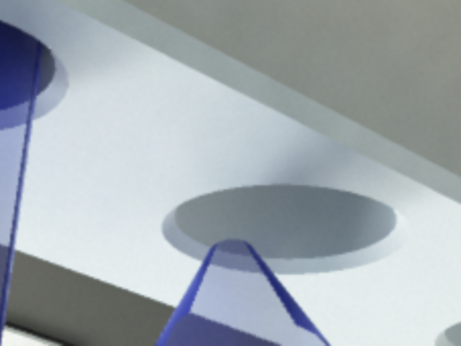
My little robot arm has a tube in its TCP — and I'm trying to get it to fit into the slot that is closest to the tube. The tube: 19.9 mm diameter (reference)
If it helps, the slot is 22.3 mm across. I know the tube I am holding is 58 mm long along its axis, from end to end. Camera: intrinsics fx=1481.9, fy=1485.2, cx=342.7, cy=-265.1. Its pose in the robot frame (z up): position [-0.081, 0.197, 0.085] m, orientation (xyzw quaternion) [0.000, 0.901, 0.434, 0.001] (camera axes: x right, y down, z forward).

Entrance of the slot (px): (285, 232)
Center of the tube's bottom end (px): (231, 258)
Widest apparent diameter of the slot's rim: 223 px
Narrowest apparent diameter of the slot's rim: 81 px
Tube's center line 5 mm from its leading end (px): (233, 296)
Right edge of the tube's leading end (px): (256, 257)
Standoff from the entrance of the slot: 2.5 mm
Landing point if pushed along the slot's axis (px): (232, 233)
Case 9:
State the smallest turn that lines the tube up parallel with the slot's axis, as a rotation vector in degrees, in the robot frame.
[-28, 7, 0]
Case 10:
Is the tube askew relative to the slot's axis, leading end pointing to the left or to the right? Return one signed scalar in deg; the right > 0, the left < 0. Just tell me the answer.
-5
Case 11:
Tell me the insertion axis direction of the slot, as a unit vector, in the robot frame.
[0.00, 0.00, -1.00]
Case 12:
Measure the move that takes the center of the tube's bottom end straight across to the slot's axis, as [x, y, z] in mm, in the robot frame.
[-5.3, -0.4, 0.0]
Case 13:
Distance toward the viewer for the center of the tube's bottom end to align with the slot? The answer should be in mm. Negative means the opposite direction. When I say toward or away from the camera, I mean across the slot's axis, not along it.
+0.7
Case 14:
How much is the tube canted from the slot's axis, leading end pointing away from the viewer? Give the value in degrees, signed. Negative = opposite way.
+28
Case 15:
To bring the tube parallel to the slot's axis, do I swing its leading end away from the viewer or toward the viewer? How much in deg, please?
Toward, 28°
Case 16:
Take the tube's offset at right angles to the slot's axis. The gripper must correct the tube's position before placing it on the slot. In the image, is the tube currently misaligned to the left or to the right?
To the left
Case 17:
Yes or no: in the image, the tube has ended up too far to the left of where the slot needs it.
Yes
